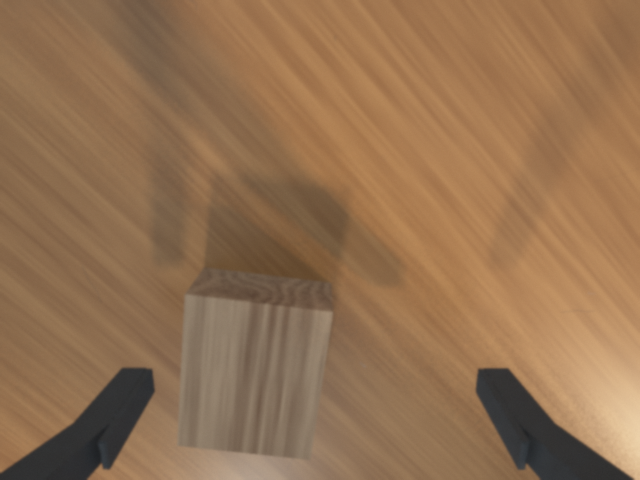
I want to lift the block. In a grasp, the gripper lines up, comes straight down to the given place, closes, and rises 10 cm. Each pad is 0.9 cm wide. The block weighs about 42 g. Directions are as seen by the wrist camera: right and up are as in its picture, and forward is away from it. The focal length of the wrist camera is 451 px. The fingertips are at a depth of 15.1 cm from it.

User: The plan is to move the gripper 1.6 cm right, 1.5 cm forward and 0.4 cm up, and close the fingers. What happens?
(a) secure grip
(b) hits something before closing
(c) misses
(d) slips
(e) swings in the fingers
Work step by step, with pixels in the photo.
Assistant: Open fingertips: (211, 357) and (504, 357)
Their height above the table: 1.0 cm
Way in: a finger hits the block at (201, 389).
Answer: b

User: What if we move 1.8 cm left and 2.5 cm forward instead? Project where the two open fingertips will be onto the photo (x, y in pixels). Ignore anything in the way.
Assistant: (131, 360) and (408, 360)

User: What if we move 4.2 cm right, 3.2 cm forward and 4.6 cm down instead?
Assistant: (285, 468) and (551, 468)

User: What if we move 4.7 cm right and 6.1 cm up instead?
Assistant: (293, 197) and (614, 197)

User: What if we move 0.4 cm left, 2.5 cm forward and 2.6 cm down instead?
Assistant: (167, 427) and (443, 427)

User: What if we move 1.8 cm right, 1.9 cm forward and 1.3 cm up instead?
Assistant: (219, 330) and (505, 330)
